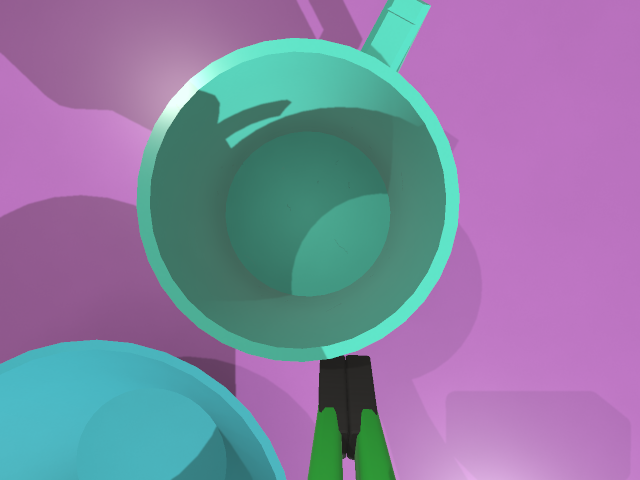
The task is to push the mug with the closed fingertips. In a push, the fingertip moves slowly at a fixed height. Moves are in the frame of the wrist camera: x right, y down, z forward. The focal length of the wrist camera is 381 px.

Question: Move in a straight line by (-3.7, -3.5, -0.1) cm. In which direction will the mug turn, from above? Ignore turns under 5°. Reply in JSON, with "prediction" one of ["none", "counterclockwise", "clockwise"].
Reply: {"prediction": "clockwise"}
